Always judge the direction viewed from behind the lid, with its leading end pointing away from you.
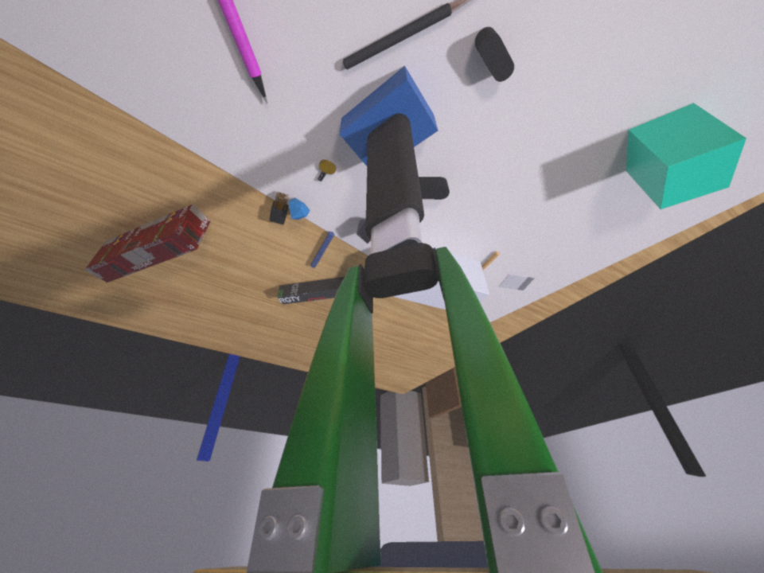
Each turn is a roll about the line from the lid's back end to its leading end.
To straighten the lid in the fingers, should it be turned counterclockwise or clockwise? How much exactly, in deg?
0°
